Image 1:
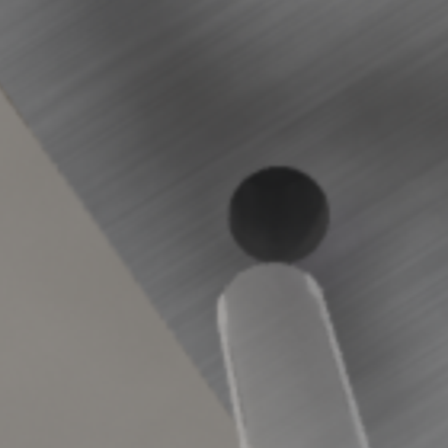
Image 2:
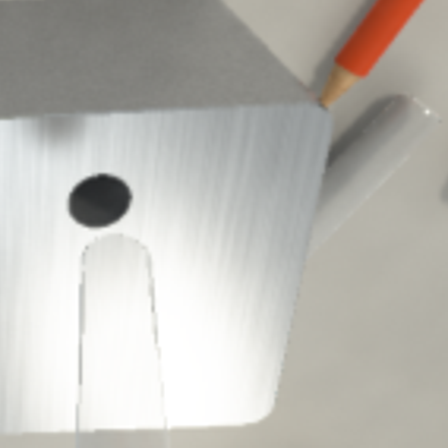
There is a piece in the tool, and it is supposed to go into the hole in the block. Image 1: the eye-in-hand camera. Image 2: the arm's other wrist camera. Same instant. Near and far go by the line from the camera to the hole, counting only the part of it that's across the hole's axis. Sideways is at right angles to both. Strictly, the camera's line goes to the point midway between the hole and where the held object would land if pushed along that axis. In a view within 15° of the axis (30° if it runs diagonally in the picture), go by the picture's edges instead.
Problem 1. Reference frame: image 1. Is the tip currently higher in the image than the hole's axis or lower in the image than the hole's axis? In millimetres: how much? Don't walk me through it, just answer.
lower, 4.2 mm

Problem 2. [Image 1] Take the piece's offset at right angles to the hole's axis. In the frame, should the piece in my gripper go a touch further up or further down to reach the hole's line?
up

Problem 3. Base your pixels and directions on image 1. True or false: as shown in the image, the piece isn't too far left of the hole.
False

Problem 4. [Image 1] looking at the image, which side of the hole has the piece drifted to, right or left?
left

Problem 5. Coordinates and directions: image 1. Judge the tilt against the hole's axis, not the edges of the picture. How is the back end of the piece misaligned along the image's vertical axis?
Tilted down

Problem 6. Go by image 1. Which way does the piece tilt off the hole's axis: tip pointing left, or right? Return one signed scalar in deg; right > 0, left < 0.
-5
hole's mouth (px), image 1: (279, 215)
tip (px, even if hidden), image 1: (269, 306)
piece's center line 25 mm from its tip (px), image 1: (300, 432)
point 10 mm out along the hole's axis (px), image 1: (281, 236)
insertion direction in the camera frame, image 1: [-0.12, -0.23, 0.96]
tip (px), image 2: (115, 260)
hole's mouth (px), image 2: (99, 201)
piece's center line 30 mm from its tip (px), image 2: (119, 384)
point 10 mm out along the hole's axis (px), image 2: (112, 232)
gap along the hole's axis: 23.2 mm
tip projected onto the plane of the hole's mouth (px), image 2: (85, 185)
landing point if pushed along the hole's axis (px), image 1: (266, 251)
